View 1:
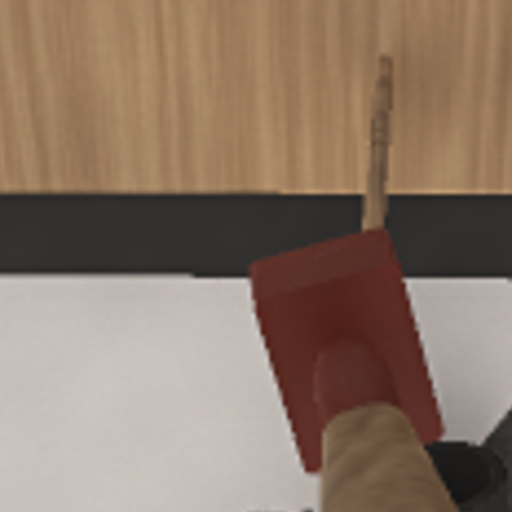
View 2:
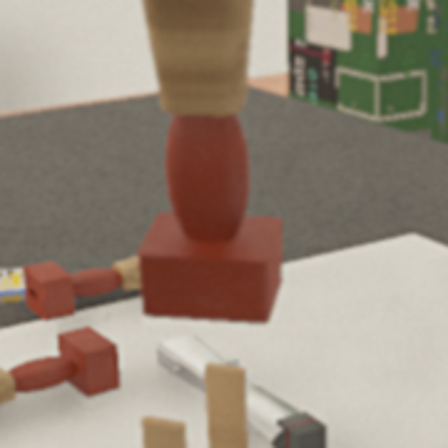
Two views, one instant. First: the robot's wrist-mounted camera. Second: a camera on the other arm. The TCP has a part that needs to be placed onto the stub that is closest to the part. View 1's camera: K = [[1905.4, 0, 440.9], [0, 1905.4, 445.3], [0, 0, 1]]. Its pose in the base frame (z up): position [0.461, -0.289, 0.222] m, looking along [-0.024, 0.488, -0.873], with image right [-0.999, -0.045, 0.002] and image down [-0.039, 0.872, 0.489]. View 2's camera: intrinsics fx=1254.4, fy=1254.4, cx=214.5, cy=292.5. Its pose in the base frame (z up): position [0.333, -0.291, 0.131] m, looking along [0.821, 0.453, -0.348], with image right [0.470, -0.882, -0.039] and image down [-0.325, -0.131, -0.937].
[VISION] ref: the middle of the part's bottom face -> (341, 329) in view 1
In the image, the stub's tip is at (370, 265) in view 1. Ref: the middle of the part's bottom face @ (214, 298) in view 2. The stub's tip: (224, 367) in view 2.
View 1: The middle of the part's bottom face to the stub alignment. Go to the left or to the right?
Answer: Right
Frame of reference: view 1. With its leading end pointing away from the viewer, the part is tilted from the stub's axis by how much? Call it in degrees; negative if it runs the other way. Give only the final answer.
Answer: 4
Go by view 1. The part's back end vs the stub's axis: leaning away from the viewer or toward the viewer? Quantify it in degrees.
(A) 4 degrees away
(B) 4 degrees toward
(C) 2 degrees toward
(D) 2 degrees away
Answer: B
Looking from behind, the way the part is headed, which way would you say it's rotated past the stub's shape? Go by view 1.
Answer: Counterclockwise.
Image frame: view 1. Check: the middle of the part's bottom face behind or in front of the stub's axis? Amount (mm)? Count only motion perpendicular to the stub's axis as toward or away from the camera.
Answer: 2.5 mm behind
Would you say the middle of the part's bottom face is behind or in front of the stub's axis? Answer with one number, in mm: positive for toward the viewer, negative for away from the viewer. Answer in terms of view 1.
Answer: -2.5
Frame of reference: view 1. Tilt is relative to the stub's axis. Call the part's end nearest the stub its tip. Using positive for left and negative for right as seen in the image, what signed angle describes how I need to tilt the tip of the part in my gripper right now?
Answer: -8°
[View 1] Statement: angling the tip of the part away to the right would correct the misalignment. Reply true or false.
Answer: true
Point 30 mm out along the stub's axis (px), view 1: (358, 426)
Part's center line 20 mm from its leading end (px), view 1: (365, 427)
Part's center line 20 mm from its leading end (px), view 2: (206, 156)
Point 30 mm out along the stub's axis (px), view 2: (215, 141)
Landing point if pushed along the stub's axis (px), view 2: (216, 358)
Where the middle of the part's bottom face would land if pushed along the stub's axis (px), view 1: (345, 289)
